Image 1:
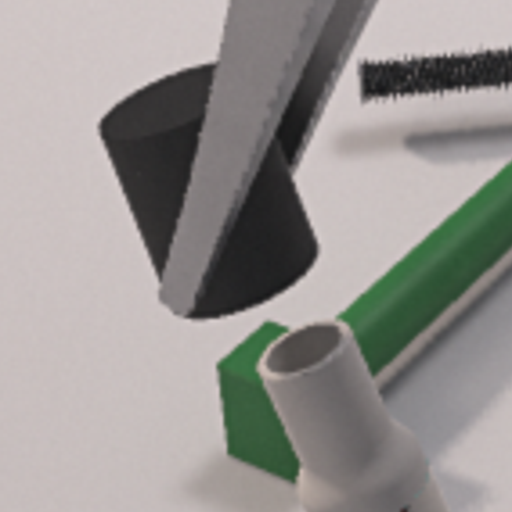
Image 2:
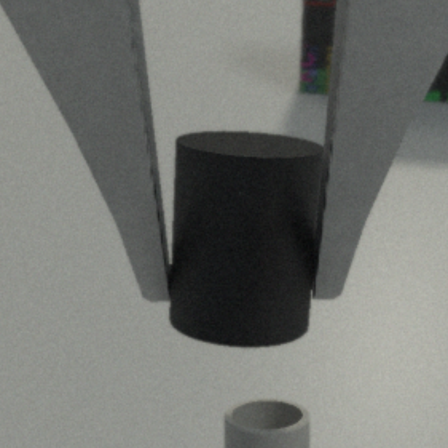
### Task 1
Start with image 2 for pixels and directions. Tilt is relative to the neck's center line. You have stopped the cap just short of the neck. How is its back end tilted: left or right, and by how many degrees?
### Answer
Right, 4°
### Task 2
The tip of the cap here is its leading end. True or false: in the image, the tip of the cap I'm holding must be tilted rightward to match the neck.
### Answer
True
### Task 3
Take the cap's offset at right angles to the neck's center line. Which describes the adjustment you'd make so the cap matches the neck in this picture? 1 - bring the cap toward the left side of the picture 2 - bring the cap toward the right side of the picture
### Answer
2
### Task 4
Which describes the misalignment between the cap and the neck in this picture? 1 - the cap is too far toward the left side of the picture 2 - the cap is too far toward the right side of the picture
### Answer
1
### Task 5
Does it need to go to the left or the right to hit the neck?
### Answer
right
